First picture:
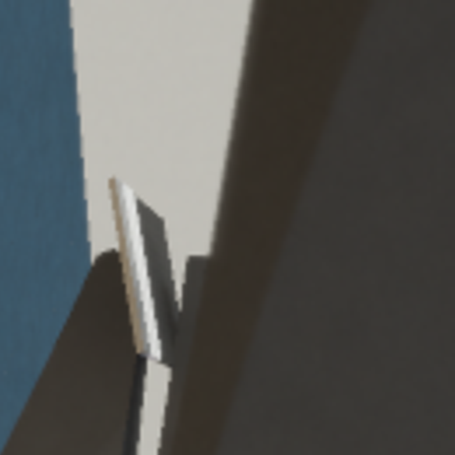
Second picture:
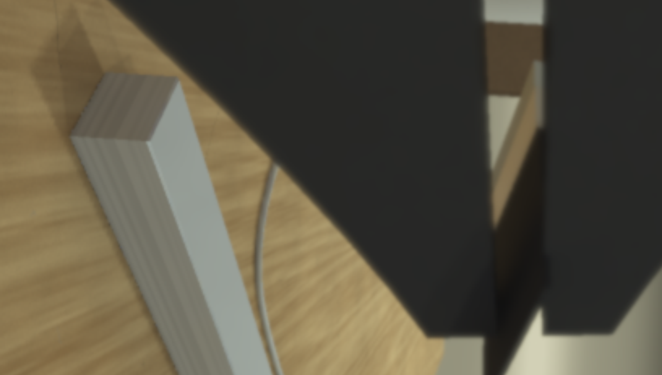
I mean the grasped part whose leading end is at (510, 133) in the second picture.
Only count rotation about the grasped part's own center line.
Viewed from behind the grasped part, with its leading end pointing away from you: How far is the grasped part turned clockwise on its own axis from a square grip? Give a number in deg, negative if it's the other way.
17
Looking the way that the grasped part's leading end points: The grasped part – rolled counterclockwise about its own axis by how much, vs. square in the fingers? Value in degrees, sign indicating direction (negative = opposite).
-17
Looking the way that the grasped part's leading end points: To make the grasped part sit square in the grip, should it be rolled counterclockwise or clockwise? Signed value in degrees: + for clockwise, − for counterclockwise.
-17
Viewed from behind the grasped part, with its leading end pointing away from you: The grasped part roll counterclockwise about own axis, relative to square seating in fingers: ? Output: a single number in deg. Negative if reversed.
-17
